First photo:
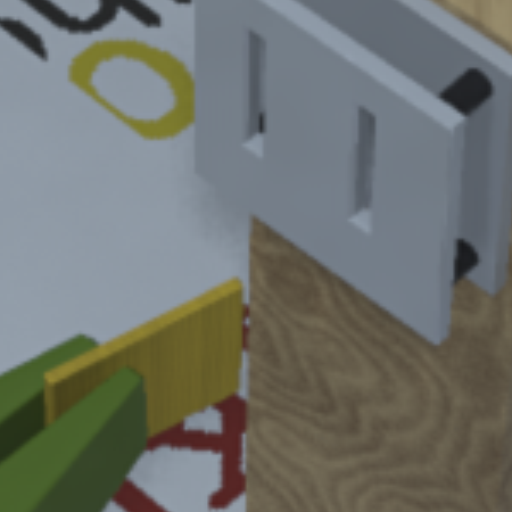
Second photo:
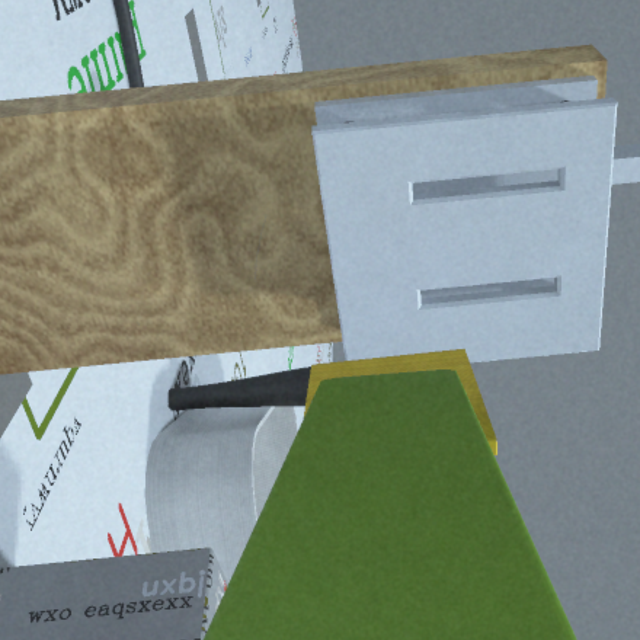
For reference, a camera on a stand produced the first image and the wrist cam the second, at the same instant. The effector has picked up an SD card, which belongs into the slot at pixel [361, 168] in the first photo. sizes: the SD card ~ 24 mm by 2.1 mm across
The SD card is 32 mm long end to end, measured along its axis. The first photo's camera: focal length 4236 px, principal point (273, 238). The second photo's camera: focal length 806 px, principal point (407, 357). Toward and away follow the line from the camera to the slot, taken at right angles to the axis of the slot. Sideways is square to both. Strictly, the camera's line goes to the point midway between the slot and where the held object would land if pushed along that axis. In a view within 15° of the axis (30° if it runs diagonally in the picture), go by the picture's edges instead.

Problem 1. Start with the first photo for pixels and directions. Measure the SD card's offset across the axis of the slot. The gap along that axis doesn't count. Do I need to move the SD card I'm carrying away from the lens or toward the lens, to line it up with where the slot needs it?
I need to move it toward the lens.
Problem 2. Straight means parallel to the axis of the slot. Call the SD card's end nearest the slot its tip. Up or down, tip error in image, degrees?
Down 13°
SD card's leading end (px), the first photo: (239, 333)
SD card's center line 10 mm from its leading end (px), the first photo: (180, 363)
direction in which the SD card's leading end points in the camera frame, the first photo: [0.83, -0.42, 0.37]
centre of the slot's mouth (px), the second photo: (489, 292)
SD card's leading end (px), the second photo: (389, 362)
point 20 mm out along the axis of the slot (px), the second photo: (507, 355)
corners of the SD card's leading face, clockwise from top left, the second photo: (311, 364), (464, 348), (465, 360), (313, 376)
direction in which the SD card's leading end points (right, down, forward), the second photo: [-0.06, -0.35, 0.93]
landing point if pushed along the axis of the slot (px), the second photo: (383, 290)
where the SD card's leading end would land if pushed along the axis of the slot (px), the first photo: (344, 243)
